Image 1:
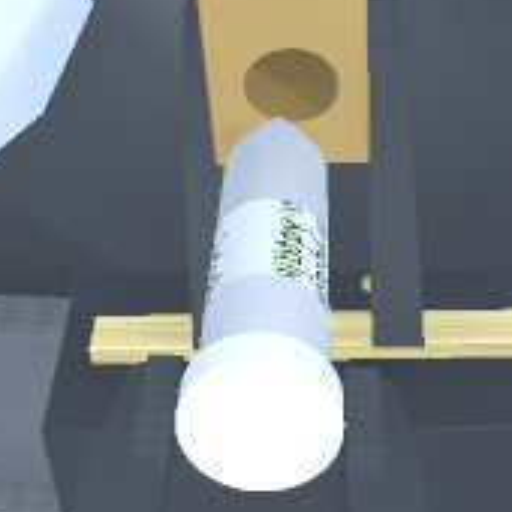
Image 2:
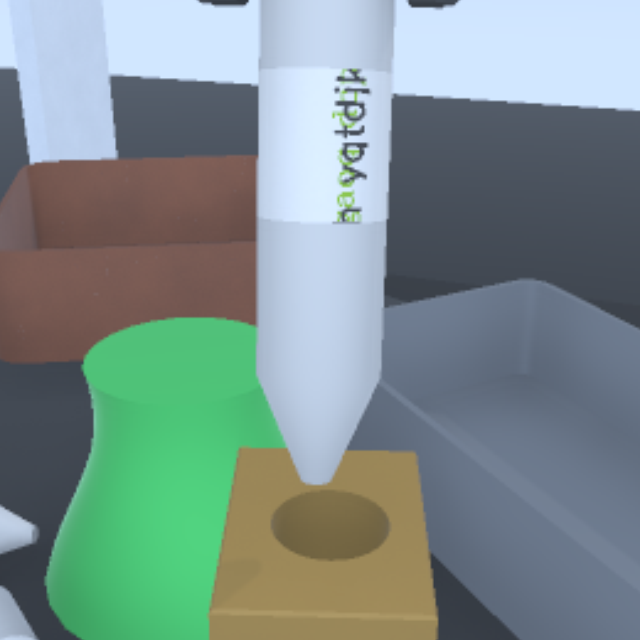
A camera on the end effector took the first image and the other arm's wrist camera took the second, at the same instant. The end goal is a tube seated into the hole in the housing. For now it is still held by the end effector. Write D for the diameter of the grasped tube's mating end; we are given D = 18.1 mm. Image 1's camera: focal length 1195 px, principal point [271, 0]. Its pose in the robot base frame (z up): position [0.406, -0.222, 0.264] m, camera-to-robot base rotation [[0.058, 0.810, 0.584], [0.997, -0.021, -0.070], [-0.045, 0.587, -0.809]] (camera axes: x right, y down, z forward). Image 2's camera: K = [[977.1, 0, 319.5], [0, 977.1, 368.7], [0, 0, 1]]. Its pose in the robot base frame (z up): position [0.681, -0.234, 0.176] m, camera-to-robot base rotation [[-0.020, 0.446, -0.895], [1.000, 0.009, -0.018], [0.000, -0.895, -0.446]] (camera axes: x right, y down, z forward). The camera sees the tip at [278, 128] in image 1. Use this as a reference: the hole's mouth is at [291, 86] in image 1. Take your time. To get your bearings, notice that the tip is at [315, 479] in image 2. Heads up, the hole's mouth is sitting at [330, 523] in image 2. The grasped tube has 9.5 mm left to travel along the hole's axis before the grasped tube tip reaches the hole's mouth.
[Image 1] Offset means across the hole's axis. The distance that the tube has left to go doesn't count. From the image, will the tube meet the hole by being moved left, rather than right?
No
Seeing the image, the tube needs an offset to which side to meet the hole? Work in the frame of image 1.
The right
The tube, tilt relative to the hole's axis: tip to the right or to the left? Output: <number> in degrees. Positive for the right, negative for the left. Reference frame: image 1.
1
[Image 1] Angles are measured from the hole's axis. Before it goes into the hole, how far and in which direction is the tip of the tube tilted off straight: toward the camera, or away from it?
13° away from the camera
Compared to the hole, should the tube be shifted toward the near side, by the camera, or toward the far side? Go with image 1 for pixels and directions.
Toward the near side, 2 mm.
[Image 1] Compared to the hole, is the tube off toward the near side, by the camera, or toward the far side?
Toward the far side, 2 mm.
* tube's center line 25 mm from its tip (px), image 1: [274, 200]
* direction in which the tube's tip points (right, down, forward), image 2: [-0.02, 0.97, 0.23]
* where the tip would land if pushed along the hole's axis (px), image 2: [314, 531]
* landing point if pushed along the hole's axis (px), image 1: [279, 95]
